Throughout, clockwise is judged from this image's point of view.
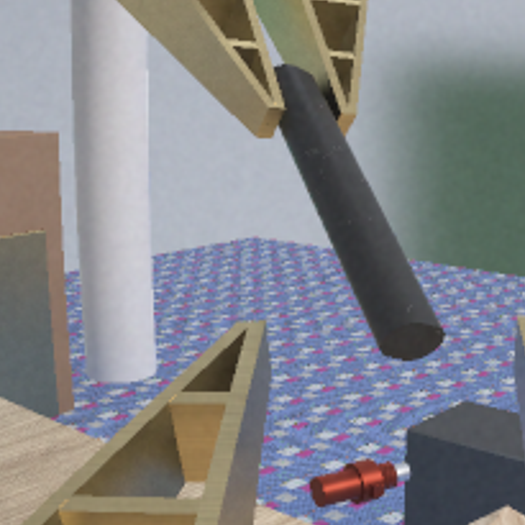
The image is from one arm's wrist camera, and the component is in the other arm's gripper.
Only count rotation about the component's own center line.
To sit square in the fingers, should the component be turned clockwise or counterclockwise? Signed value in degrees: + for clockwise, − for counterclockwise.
-20

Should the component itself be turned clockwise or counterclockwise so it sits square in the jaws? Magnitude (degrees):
counterclockwise, 20°
